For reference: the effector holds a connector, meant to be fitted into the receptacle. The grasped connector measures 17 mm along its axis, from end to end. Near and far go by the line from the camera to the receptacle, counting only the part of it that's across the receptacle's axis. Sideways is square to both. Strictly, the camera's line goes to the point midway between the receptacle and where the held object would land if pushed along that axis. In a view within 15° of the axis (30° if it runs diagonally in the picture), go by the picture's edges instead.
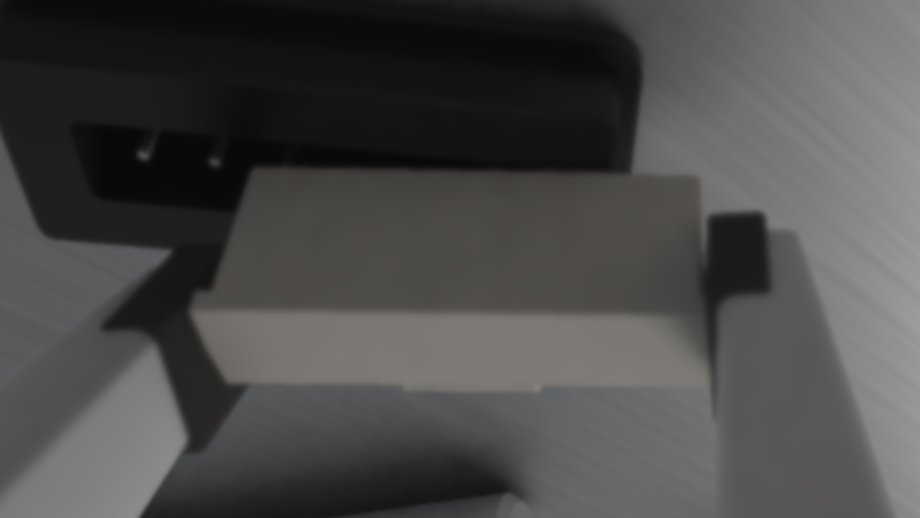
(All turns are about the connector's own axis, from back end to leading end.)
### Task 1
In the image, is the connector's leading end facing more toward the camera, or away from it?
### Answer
away

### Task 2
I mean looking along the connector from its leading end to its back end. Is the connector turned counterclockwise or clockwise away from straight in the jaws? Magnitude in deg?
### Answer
counterclockwise, 6 degrees

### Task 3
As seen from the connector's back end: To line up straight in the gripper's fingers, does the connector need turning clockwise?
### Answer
no

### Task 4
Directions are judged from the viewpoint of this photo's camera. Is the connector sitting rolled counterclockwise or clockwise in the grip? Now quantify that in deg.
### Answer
clockwise, 6 degrees

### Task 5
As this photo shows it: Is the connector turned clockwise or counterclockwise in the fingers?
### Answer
clockwise
